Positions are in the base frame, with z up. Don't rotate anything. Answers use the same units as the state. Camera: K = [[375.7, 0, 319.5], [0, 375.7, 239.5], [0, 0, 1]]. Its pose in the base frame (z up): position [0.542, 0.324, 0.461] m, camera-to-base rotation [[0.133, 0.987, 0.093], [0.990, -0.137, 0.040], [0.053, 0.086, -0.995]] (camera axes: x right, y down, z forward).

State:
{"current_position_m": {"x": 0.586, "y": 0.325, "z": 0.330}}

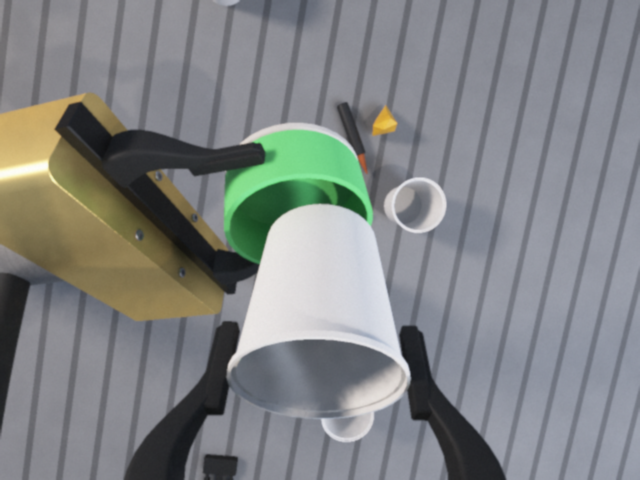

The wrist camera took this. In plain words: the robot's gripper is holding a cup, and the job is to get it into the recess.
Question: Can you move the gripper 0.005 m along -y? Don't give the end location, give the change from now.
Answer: {"x": 0.000, "y": -0.005, "z": 0.000}
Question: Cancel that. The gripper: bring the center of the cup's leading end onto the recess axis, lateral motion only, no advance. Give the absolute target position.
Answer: {"x": 0.582, "y": 0.317, "z": 0.335}
